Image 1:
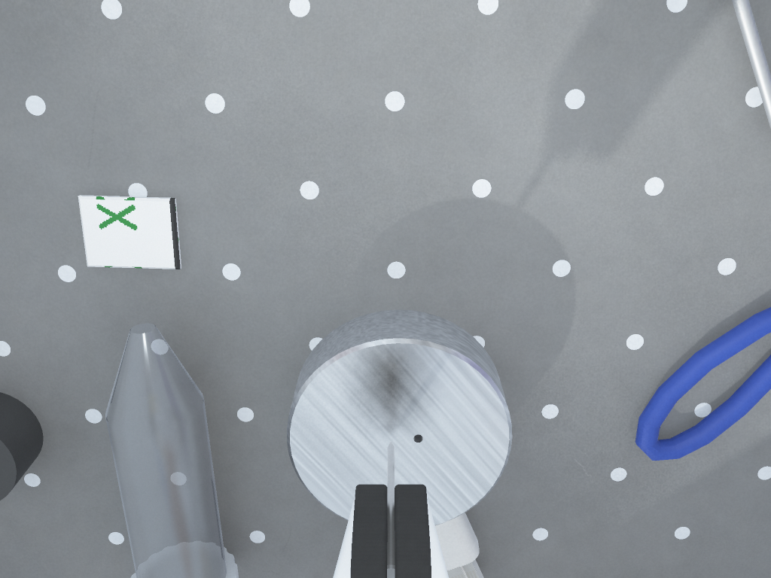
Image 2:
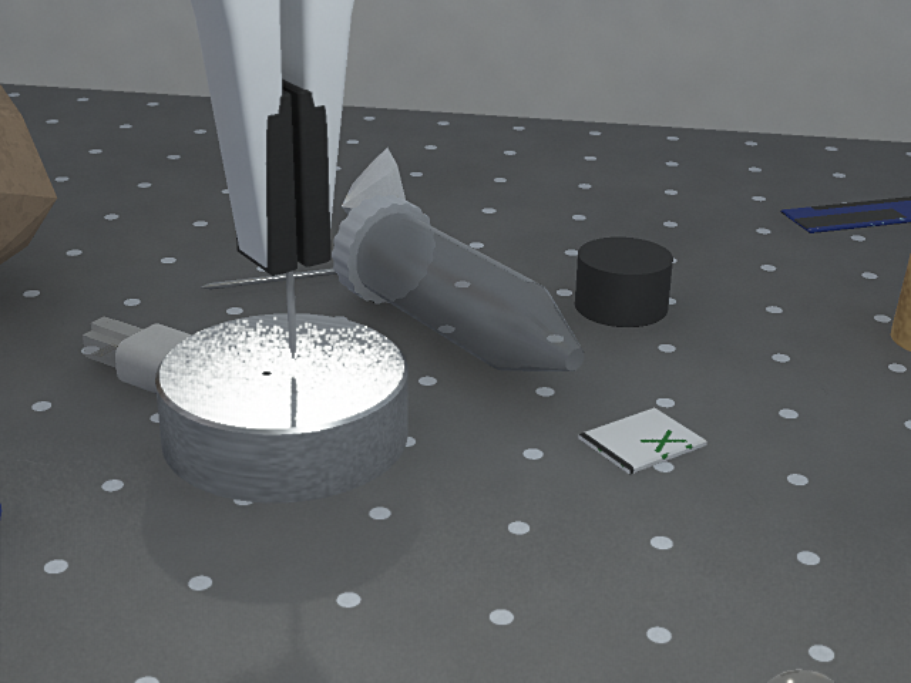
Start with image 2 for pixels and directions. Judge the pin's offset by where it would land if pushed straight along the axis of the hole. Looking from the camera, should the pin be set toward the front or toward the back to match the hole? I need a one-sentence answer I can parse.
It should be set toward the front.
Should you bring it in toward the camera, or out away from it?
In toward the camera
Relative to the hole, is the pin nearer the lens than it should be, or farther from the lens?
Farther
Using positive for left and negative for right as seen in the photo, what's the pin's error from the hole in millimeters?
-7 mm
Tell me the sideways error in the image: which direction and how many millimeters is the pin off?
Right, 7 mm
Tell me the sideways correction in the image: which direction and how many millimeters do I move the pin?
Left, 7 mm
